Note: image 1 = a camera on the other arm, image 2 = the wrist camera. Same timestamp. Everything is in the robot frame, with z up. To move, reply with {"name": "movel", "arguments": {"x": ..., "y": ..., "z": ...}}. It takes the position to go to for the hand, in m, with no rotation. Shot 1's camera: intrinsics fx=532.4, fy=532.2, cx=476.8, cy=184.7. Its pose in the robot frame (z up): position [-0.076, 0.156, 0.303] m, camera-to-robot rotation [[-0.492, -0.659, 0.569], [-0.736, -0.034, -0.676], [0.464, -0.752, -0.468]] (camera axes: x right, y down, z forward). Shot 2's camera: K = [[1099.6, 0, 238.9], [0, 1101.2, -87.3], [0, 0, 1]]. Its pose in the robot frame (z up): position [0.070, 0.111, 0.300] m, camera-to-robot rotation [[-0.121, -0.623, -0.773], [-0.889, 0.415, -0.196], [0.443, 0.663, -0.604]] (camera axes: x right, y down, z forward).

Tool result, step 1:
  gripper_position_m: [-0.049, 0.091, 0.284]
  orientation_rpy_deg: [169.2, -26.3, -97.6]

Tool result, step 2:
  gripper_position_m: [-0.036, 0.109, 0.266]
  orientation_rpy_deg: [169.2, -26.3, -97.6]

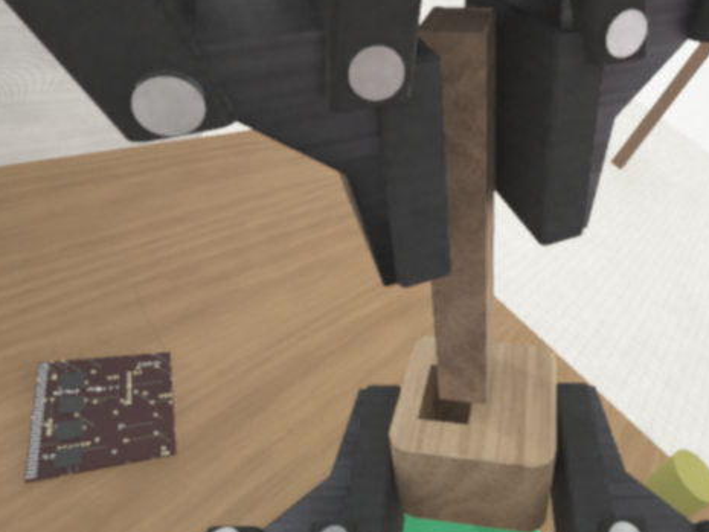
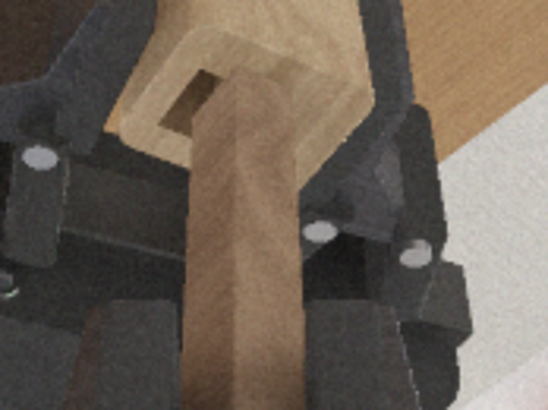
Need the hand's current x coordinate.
-0.036
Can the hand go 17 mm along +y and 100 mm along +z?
{"name": "movel", "arguments": {"x": -0.036, "y": 0.126, "z": 0.366}}
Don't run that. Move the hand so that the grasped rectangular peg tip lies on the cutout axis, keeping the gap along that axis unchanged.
{"name": "movel", "arguments": {"x": -0.037, "y": 0.113, "z": 0.265}}
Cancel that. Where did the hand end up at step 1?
[-0.049, 0.091, 0.284]
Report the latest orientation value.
[169.2, -26.3, -97.6]
